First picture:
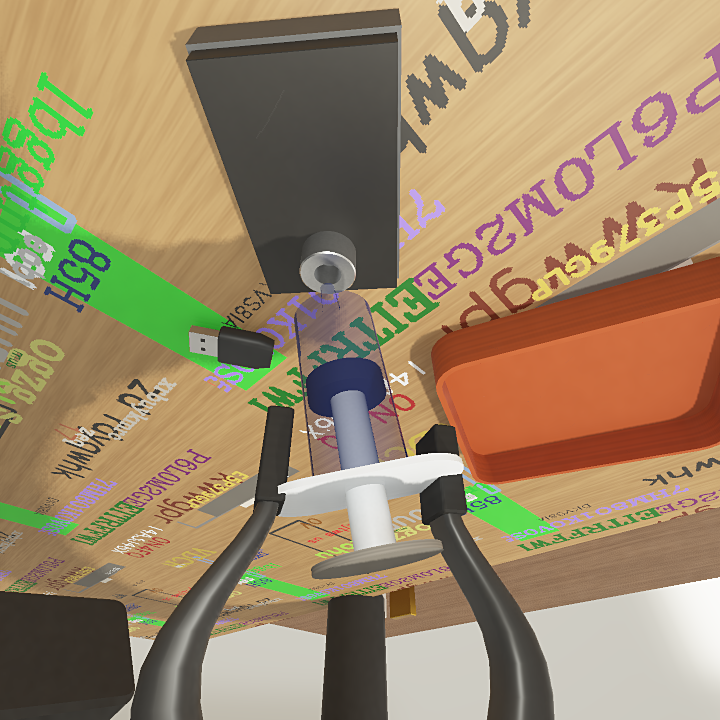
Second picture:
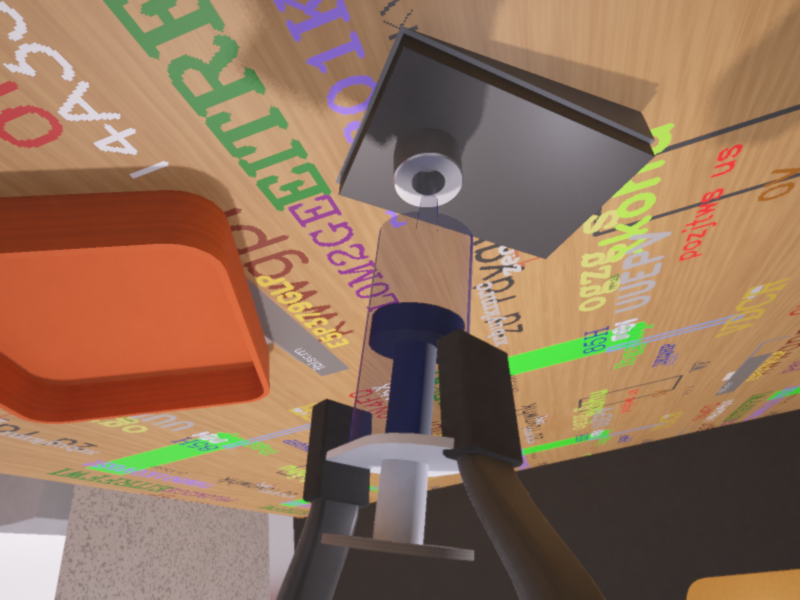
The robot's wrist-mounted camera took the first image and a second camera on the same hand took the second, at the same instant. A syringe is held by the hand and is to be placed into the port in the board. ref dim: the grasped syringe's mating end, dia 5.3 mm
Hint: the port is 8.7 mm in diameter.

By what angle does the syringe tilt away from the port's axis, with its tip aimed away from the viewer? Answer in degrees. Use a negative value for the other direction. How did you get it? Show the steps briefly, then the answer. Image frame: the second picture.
If it were straight, the syringe would be seen about 43° from end-on
It's seen about 52° from end-on
Its tail end leans 52 - 43 = 9° away from the viewer, so its tip points toward the viewer
Answer: -9

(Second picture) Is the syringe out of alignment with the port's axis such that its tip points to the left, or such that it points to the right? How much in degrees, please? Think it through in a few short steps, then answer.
Tip at (429, 199)
50 mm back along its center line: (411, 395)
If it were straight, that would be at (438, 383)
The difference has a component of 28.9 px to the left
At about 5.08 px/mm, that's 28.9 / 5.08 = 5.7 mm
Its tail end leans asin(5.7 / 50) = 7° that way, so its tip points to the right
Answer: right, 7°
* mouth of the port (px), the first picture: (327, 274)
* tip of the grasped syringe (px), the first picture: (327, 287)
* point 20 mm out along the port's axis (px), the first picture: (324, 322)
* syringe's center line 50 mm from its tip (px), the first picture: (354, 436)
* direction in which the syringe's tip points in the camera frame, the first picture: [-0.18, -0.82, 0.54]
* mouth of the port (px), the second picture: (428, 182)
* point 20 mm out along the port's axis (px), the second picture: (431, 241)
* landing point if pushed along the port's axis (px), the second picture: (428, 183)
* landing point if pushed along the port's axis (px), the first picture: (328, 274)
